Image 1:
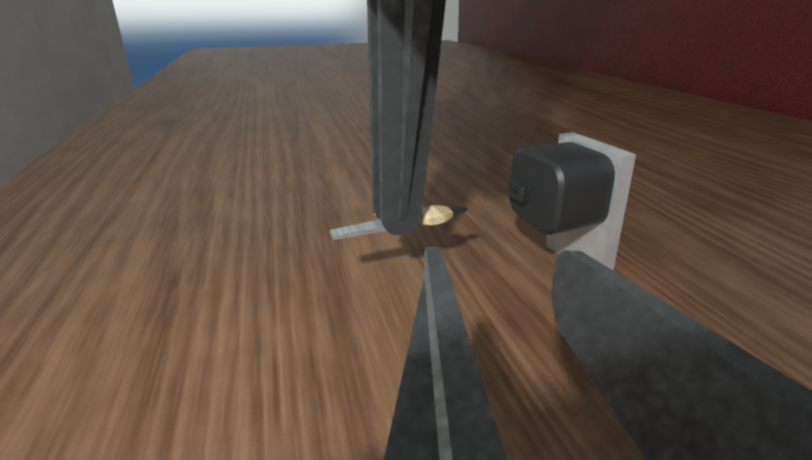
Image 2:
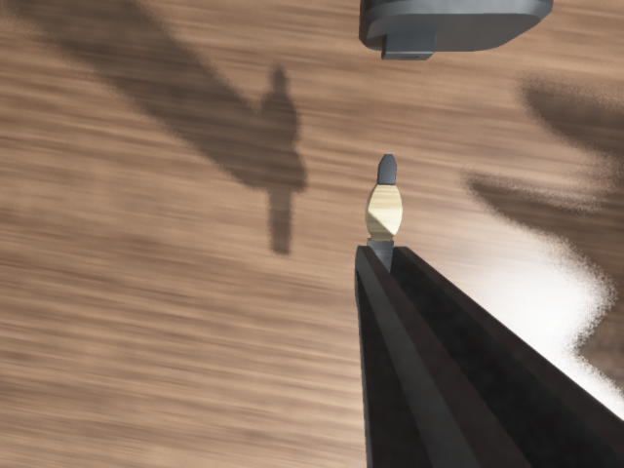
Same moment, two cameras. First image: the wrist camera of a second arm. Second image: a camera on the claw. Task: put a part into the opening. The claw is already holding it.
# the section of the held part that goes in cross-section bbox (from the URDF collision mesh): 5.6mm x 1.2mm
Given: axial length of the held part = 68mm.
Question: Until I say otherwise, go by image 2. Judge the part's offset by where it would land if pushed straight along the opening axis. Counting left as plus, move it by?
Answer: -3 mm
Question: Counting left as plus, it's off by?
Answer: 3 mm
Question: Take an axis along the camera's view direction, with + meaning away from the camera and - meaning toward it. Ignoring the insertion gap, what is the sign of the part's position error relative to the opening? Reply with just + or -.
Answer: +
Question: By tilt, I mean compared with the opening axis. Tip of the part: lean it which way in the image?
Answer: Left
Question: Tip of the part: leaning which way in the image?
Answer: Right
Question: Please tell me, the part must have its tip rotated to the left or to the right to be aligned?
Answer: To the left.
